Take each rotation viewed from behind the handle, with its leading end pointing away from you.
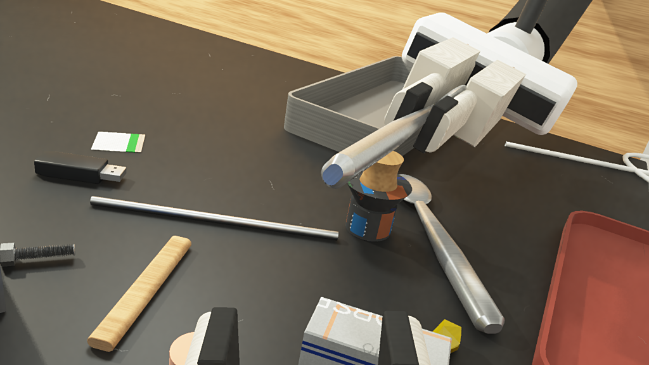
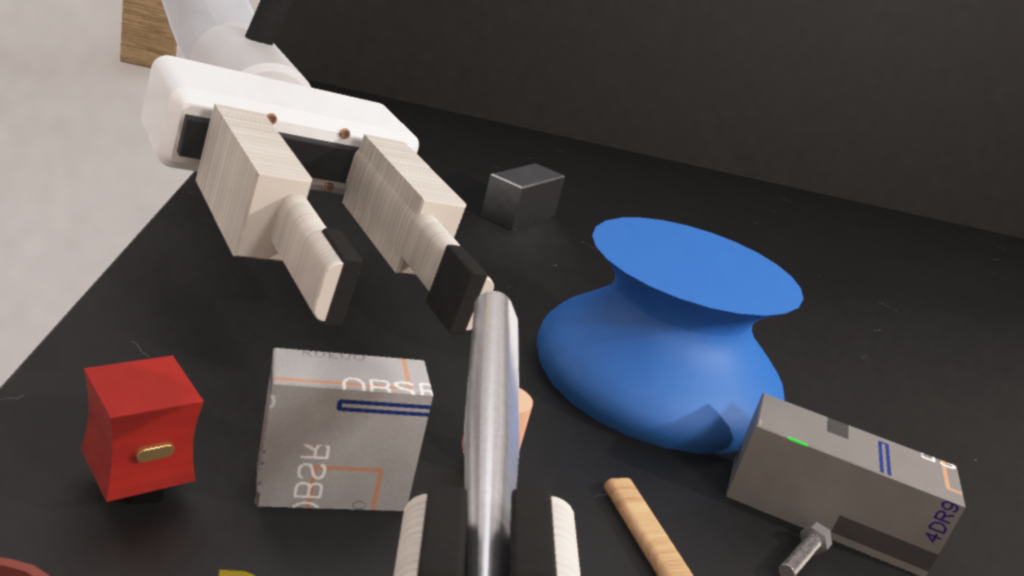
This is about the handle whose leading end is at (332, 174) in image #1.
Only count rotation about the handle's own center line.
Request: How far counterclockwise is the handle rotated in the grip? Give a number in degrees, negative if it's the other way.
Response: 20
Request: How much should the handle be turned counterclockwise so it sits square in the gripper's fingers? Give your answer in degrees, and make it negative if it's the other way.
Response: -20
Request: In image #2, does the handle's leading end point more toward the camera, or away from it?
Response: away
